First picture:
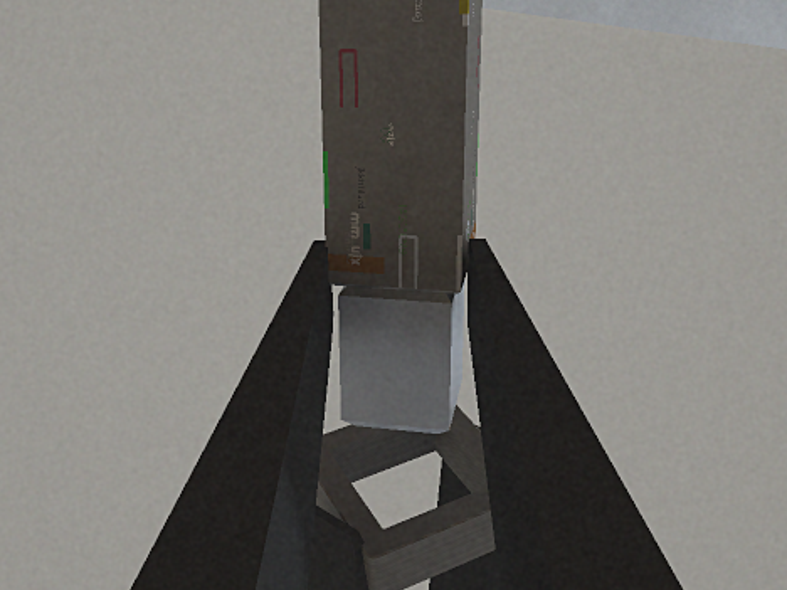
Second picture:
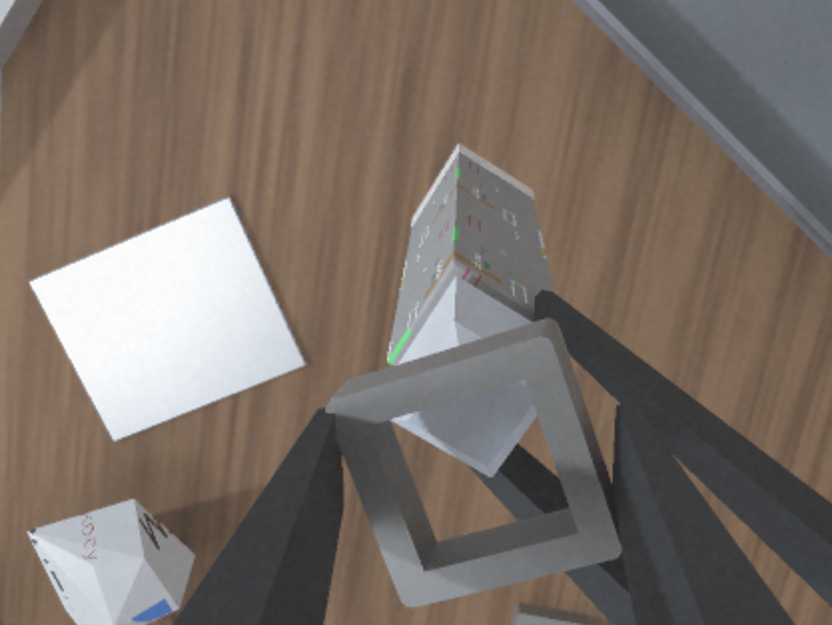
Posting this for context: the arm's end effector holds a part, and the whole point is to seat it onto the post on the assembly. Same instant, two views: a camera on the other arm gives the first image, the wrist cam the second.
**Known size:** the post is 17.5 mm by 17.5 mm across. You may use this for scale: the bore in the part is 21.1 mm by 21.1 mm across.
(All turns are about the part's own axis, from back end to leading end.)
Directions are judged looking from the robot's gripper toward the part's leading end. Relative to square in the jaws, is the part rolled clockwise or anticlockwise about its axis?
anticlockwise
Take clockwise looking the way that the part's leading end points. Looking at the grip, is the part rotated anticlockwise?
yes
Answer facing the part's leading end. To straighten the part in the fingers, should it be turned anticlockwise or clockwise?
anticlockwise
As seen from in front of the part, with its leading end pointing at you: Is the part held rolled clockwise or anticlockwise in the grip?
clockwise
